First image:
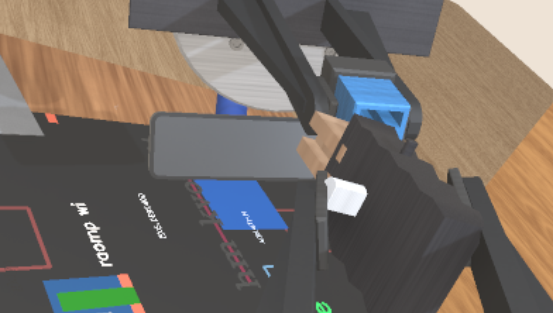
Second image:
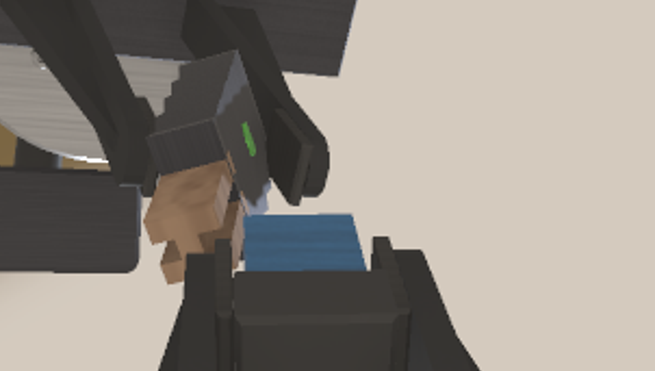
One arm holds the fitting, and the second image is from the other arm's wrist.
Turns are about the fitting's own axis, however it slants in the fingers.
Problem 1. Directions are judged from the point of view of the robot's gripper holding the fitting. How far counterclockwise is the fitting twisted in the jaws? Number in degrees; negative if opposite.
-29
